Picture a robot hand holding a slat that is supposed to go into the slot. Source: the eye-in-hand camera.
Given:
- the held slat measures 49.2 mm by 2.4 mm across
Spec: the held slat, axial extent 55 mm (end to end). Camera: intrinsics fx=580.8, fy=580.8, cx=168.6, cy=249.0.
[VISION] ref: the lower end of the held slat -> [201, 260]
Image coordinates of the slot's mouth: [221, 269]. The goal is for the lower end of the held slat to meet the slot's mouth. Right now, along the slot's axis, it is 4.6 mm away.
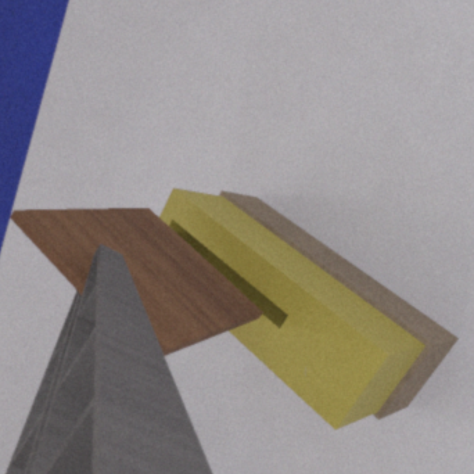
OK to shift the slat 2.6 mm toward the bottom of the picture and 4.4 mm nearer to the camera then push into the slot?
Not yet. Tilt the slat's tail end 6° toward the top of the picture and 9° further from the camera, pivoting on its leading end. Twist it 6° anticlockwise, as seen from its tail end. Then make that move, and slide it straight in.

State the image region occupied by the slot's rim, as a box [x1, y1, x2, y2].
[166, 218, 288, 329]

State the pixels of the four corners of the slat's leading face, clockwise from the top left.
[149, 207], [263, 312], [259, 318], [145, 213]

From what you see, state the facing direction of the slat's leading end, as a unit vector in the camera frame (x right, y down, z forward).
[0.55, -0.07, 0.83]

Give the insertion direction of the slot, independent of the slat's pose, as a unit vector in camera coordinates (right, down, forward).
[0.67, 0.04, 0.74]

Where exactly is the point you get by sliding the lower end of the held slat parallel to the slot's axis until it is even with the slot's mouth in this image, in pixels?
[210, 260]
